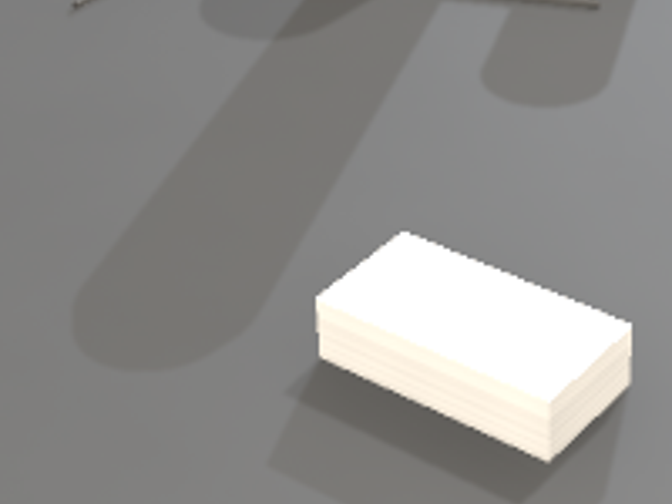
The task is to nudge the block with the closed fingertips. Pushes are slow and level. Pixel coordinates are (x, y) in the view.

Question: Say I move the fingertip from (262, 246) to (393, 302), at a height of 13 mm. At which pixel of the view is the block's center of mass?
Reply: (472, 341)

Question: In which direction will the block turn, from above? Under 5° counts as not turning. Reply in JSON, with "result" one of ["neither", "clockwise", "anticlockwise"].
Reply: {"result": "neither"}
